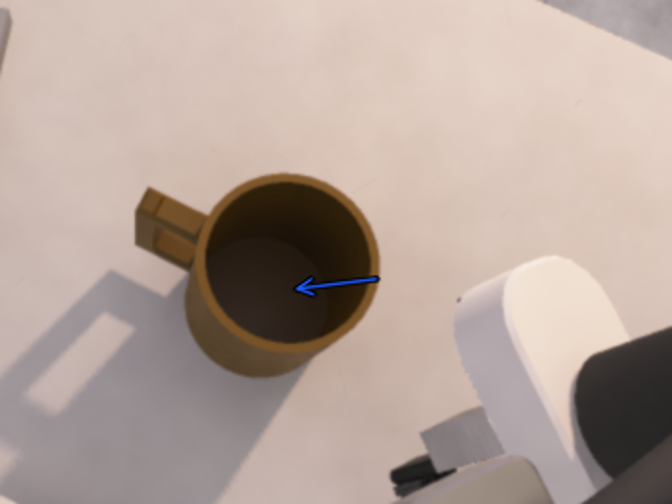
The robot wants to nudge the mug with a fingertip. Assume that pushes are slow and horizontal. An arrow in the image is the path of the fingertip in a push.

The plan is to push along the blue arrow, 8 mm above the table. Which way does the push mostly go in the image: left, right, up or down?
left

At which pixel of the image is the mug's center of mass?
(256, 280)

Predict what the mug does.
It slides along with almost no turn.
